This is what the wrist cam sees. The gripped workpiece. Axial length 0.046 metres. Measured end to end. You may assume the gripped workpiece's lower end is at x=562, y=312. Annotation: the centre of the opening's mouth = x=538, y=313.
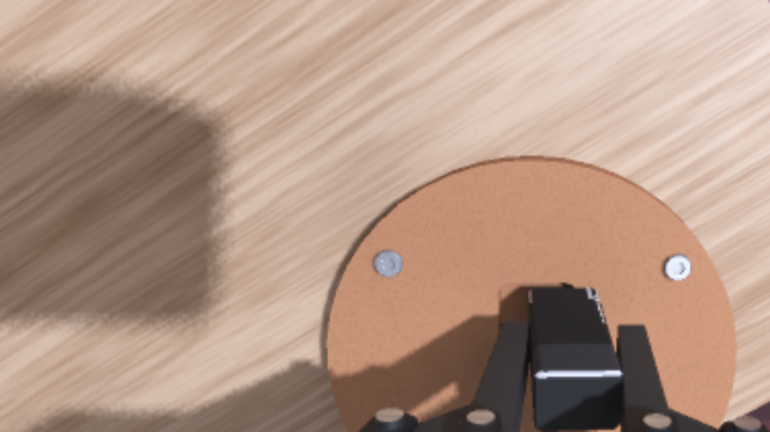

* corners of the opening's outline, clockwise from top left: x=498, y=282, x=578, y=283, x=576, y=342, x=499, y=342
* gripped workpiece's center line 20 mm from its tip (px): x=568, y=346
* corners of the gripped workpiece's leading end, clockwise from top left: x=529, y=288, x=596, y=288, x=594, y=335, x=529, y=336
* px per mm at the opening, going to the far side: 3.9
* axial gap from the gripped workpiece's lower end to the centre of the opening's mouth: 1 mm
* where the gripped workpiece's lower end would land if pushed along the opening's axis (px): x=562, y=311
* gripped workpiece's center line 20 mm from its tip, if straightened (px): x=563, y=341
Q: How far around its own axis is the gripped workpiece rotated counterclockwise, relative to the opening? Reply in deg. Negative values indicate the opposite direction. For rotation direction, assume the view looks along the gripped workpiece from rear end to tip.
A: 0
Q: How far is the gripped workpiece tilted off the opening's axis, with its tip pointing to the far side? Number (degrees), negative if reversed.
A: -4
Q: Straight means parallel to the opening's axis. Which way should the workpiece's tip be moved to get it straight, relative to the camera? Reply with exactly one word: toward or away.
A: away
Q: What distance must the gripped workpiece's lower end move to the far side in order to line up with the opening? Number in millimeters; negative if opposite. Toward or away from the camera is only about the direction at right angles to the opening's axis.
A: 0
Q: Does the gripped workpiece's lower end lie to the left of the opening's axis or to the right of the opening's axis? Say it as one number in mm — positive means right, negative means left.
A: +6
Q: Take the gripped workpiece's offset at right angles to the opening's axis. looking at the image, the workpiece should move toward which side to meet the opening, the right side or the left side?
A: the left side
